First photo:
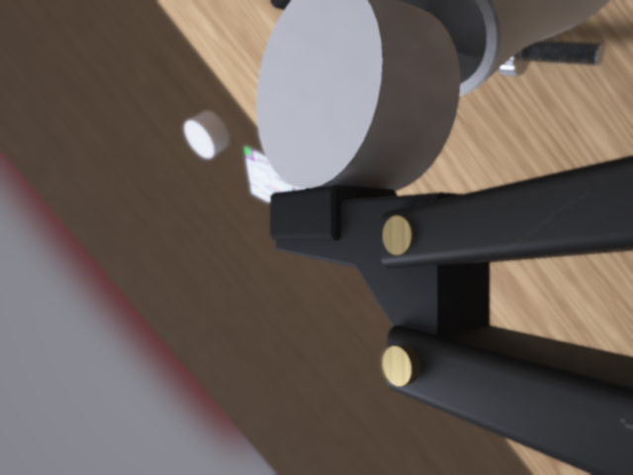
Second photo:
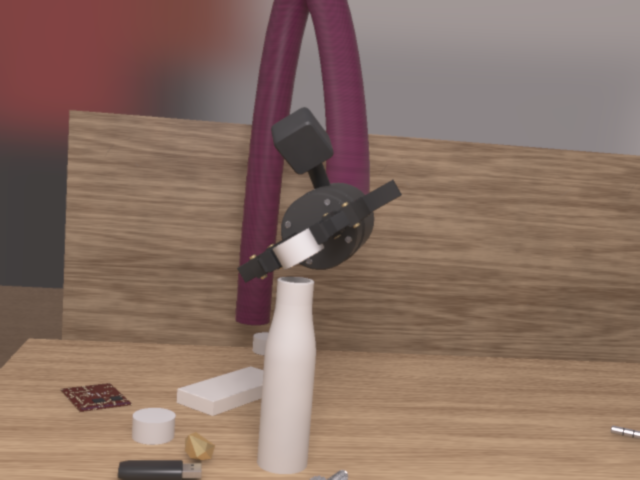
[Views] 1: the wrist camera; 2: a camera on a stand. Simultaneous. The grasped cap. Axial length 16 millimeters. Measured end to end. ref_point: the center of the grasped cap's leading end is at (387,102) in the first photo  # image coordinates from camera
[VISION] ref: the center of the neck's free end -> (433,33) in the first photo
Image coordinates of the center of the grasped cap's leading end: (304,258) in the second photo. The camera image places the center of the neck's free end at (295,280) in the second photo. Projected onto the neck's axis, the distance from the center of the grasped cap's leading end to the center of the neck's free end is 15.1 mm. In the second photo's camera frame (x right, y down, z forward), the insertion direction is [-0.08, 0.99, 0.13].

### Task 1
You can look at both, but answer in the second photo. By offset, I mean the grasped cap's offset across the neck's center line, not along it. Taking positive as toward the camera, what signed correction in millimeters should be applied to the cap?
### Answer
-3 mm

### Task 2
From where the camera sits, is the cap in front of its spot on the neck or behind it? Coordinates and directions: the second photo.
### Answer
in front

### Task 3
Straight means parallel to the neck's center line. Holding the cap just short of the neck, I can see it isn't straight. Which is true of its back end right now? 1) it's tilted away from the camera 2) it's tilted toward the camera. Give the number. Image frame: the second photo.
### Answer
1

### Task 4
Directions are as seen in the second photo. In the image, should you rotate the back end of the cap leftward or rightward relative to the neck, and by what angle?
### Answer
Rightward, 34°

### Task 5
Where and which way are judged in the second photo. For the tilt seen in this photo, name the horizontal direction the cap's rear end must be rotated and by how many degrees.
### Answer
Right, 34°

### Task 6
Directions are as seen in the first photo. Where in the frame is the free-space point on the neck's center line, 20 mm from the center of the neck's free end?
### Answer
(365,82)

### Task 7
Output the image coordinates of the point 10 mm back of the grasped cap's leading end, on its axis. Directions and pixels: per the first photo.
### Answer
(340,92)

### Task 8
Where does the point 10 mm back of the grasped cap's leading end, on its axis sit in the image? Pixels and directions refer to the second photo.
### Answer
(297,245)

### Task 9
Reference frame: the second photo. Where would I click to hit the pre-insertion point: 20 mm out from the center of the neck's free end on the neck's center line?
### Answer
(298,250)

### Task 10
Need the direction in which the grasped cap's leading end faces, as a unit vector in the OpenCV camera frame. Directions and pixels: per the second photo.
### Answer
[0.49, 0.87, 0.02]

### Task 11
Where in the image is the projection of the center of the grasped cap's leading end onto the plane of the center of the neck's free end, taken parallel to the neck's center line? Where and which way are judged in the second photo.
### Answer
(302,281)

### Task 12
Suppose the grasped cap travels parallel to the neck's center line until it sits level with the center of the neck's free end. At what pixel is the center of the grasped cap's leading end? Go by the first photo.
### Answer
(435,65)
